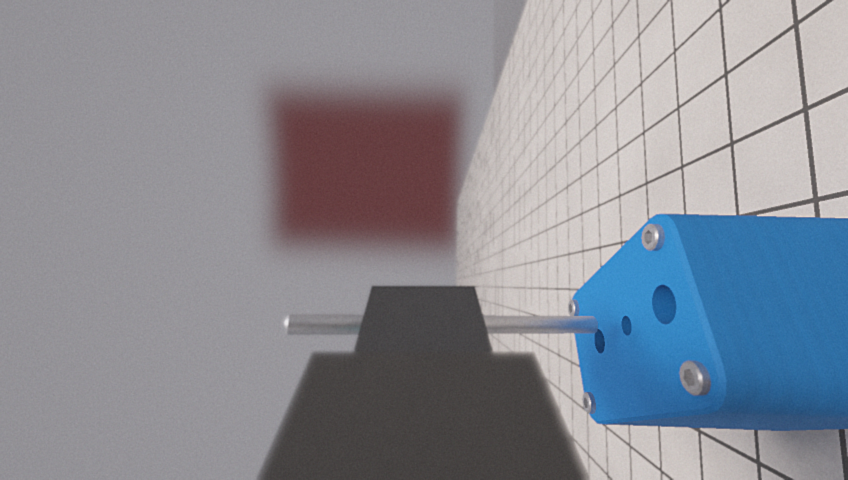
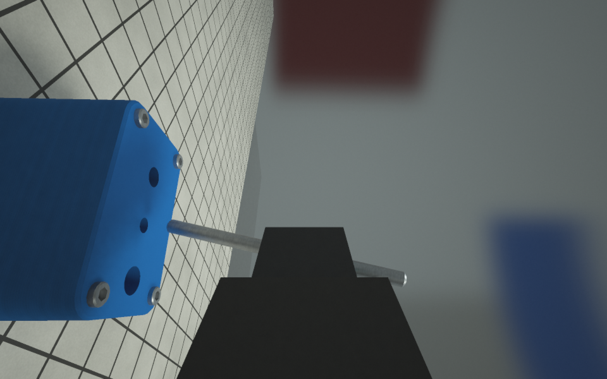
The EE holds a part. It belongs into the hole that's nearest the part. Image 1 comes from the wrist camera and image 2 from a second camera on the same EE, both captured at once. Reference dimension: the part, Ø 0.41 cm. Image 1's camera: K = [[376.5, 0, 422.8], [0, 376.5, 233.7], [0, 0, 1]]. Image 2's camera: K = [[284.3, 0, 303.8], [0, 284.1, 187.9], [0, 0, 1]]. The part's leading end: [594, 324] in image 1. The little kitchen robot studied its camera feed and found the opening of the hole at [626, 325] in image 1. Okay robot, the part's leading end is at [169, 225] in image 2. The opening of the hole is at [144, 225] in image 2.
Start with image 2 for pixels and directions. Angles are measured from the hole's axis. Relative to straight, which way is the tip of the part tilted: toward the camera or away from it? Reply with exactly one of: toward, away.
away
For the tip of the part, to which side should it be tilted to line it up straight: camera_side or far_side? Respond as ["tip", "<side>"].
["tip", "camera_side"]
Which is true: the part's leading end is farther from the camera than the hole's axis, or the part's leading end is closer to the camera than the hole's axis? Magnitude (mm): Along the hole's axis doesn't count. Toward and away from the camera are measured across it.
0 mm
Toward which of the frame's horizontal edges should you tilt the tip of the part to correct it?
Toward the bottom edge
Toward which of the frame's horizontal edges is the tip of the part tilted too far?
Toward the top edge
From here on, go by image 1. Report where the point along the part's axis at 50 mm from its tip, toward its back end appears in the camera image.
[385, 324]
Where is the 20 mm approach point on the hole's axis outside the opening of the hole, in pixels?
[541, 323]
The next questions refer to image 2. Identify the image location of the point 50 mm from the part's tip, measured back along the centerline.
[332, 263]
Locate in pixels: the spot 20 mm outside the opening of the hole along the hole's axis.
[211, 225]
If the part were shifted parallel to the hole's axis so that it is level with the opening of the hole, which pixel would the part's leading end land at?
[144, 225]
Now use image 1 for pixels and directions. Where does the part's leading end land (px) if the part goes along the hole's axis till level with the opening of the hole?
[626, 325]
